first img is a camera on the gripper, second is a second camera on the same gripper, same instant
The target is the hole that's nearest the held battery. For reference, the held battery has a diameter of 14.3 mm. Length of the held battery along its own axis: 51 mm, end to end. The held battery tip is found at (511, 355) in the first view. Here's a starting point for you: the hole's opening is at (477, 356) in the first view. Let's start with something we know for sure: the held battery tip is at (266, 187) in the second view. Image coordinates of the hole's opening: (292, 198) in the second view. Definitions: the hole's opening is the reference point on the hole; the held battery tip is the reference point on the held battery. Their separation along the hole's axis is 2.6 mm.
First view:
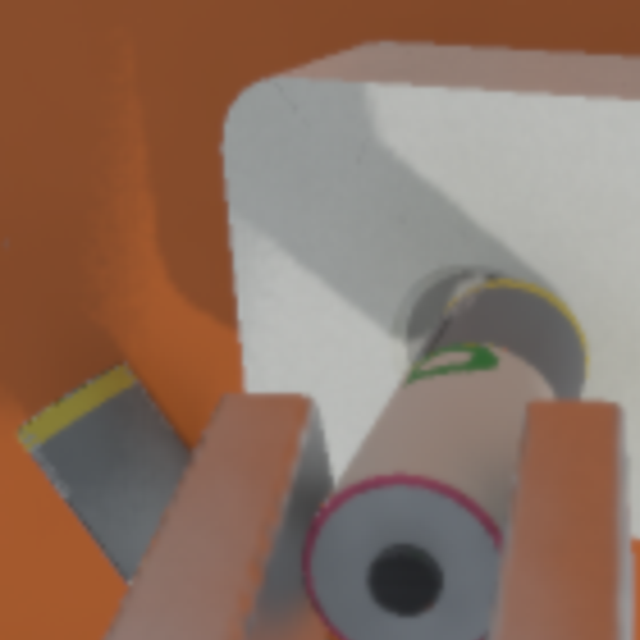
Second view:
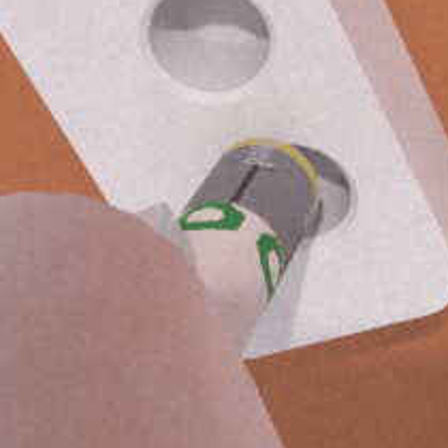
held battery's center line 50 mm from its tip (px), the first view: (407, 576)
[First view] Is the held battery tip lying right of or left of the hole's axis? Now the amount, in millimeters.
right, 4.4 mm
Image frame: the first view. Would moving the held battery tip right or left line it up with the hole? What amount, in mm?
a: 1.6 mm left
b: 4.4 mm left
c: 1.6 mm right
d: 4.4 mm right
b
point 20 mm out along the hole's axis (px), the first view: (389, 426)
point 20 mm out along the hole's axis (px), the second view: (270, 295)
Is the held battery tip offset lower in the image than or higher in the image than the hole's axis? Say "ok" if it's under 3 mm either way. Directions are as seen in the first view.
ok
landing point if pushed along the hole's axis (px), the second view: (269, 176)
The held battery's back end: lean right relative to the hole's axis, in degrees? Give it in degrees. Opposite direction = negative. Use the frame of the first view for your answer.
13
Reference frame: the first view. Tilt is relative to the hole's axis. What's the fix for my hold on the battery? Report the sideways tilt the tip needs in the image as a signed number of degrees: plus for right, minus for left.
13°
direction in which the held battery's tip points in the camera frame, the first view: [0.05, -0.43, 0.90]
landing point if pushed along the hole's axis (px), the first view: (521, 347)
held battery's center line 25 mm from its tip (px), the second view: (212, 275)
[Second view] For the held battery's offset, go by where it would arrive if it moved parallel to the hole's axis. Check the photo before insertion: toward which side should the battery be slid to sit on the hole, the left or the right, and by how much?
The right, 3.6 mm
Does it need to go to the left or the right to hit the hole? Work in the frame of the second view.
right
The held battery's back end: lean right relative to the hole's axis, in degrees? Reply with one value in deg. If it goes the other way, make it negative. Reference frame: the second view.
-8
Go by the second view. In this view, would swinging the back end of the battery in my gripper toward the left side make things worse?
Yes
